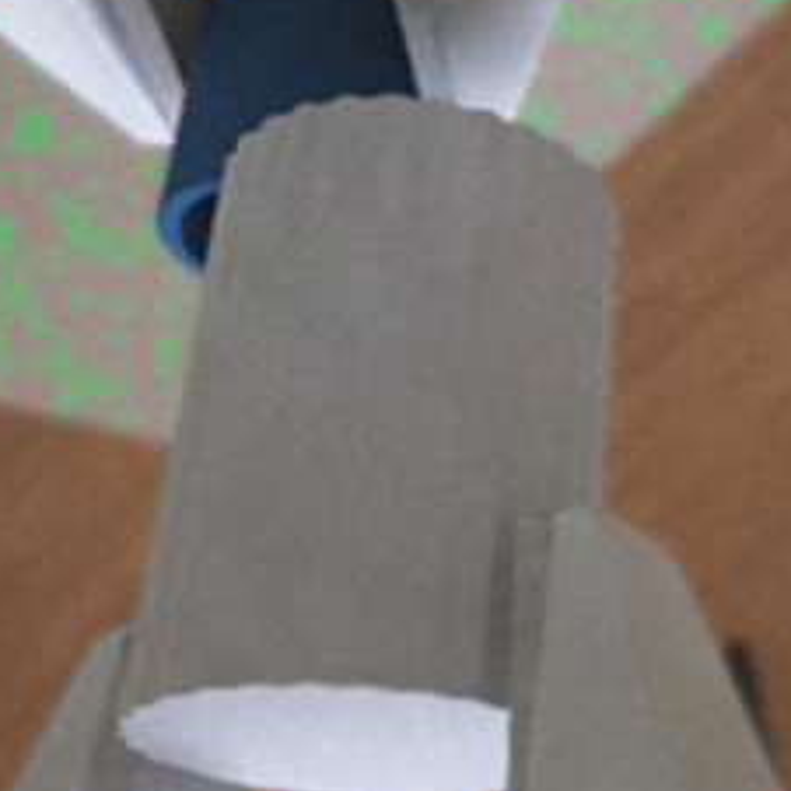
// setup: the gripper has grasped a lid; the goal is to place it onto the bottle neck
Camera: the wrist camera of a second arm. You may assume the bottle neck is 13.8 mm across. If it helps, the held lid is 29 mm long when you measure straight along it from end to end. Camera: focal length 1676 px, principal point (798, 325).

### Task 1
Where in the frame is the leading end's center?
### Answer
(425, 208)

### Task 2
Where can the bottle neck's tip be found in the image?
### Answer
(282, 244)

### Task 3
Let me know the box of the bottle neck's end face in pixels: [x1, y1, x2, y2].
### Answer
[155, 173, 406, 307]

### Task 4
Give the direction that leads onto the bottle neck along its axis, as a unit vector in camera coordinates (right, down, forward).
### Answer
[0.00, -0.86, 0.51]

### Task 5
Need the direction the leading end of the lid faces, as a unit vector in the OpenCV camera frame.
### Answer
[0.00, -0.88, 0.47]

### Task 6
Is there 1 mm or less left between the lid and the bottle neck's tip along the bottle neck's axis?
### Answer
Yes

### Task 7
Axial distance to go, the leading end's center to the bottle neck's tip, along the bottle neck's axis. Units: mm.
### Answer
0.6 mm

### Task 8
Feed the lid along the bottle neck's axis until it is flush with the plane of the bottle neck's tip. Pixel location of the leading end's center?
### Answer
(426, 199)

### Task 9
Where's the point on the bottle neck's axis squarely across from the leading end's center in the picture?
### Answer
(280, 254)

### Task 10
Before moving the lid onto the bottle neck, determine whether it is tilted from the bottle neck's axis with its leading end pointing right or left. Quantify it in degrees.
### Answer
0 degrees

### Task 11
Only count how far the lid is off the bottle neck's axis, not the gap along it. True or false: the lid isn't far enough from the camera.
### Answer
True

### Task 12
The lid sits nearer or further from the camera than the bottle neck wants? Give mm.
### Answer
Nearer, 6.9 mm.

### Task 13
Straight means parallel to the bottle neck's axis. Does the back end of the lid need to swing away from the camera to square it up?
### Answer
No

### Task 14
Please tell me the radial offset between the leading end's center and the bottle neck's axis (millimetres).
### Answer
10.0
